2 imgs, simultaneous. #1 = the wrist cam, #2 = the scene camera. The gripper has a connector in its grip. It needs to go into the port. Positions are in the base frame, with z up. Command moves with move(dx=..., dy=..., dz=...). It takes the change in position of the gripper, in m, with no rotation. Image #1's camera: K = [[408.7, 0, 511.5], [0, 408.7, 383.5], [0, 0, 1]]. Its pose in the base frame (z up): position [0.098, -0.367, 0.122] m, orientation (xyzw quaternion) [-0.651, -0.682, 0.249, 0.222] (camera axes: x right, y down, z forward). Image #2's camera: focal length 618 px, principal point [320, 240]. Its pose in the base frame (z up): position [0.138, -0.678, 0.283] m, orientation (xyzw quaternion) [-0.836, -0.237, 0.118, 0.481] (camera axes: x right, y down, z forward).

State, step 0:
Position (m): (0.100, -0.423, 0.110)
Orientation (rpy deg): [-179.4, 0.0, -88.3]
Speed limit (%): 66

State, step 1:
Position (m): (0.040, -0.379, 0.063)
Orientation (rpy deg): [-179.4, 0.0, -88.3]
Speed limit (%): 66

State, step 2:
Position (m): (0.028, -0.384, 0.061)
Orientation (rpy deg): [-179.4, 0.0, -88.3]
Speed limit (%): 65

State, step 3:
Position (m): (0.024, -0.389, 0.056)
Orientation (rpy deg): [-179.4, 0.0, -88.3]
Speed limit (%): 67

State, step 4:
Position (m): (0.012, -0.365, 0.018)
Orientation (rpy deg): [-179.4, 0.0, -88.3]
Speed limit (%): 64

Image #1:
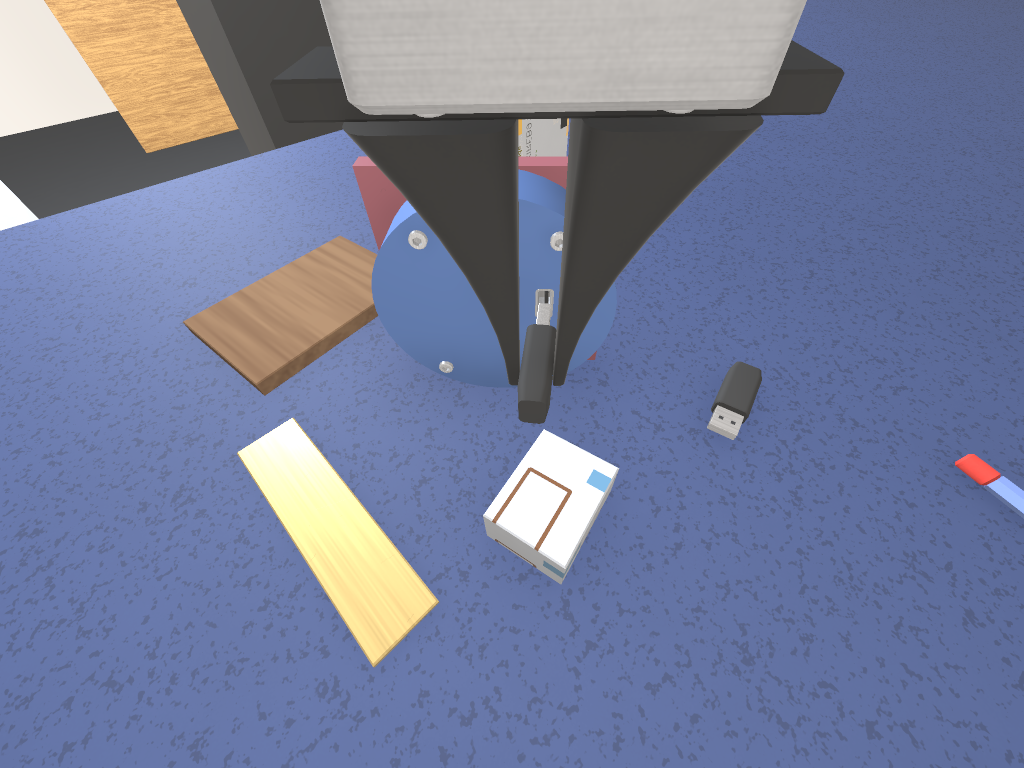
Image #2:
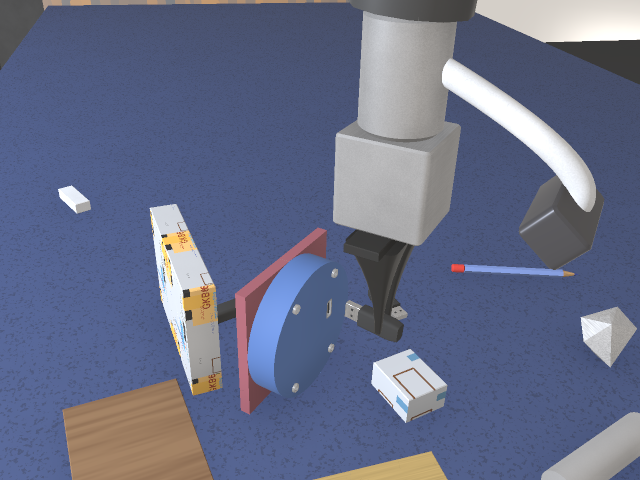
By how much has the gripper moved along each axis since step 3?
(-0.012, 0.024, -0.038)
